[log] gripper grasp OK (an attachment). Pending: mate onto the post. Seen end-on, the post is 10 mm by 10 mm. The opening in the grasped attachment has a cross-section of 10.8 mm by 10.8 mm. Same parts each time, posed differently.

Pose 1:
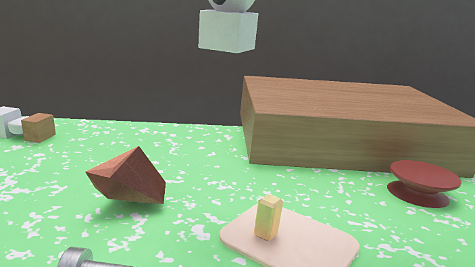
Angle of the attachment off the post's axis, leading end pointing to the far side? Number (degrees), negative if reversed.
0
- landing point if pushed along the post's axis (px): (217, 176)
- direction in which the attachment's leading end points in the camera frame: [-0.06, 0.89, 0.46]
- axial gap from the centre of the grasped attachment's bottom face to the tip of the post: 65.2 mm

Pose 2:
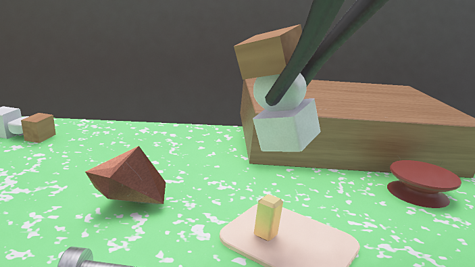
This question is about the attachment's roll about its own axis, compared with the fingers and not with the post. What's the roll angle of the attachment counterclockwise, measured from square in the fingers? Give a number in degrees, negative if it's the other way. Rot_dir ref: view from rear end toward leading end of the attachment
-2
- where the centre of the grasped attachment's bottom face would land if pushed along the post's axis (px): (280, 203)
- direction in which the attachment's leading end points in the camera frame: [0.30, 0.86, 0.41]
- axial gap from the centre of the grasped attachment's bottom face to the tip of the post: 31.4 mm

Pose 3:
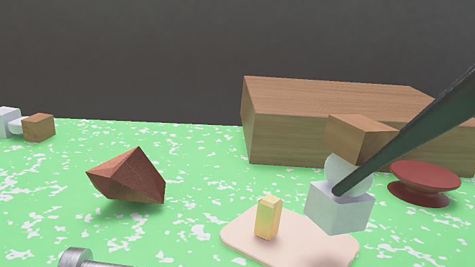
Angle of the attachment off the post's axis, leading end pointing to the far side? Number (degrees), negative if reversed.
-2
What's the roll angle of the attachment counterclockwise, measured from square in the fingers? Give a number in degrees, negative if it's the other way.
-31
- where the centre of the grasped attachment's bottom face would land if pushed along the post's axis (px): (332, 222)
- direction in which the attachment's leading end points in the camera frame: [-0.11, 0.89, 0.44]
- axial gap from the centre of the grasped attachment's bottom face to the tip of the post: 0.7 mm

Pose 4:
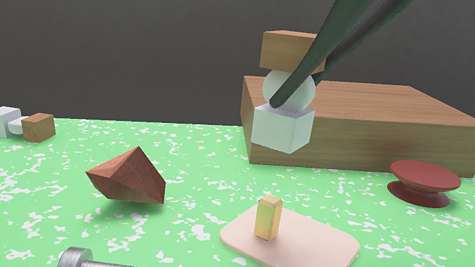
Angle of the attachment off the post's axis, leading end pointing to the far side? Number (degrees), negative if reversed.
0
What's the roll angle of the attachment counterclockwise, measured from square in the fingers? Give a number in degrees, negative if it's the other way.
0
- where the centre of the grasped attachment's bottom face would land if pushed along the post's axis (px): (271, 198)
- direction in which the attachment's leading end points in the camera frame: [-0.06, 0.89, 0.46]
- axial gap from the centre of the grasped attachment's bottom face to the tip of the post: 29.5 mm

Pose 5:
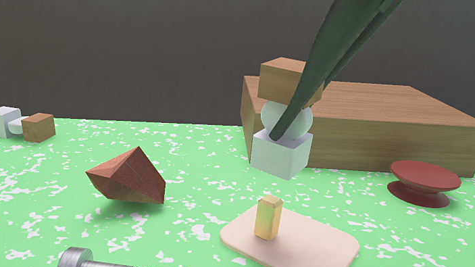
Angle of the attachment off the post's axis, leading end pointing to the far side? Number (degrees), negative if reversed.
5
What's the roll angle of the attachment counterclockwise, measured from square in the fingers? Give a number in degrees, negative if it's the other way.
-1
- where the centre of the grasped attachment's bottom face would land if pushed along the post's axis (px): (273, 200)
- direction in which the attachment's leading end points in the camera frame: [-0.03, 0.85, 0.53]
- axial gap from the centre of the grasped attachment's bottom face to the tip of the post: 18.5 mm
